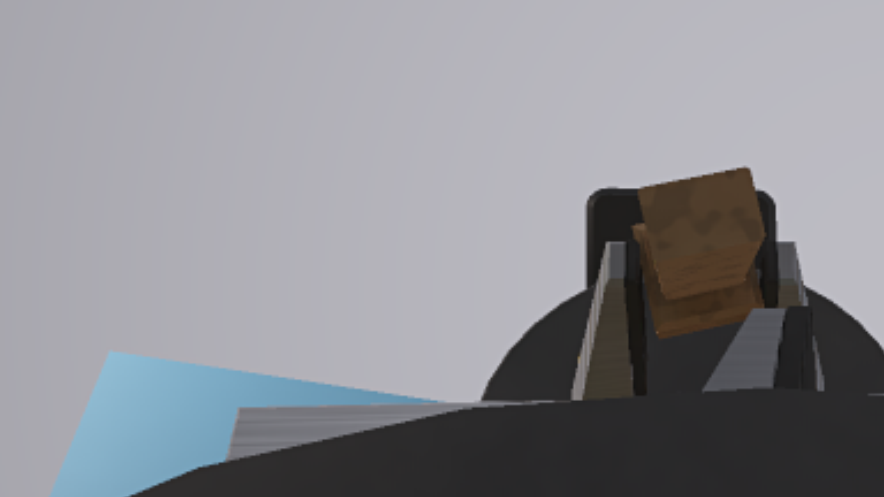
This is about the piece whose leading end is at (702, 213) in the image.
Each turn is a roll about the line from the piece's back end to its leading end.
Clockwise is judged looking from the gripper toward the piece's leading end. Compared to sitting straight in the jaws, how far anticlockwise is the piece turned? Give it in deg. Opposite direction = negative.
-12
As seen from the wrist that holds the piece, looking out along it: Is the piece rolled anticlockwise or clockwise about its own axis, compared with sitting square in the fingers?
clockwise
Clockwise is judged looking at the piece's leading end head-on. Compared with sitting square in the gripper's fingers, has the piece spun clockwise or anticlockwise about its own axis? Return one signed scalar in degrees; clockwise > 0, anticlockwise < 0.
-12
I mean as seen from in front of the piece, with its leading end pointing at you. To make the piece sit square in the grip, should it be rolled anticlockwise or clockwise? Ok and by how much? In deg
clockwise, 12°
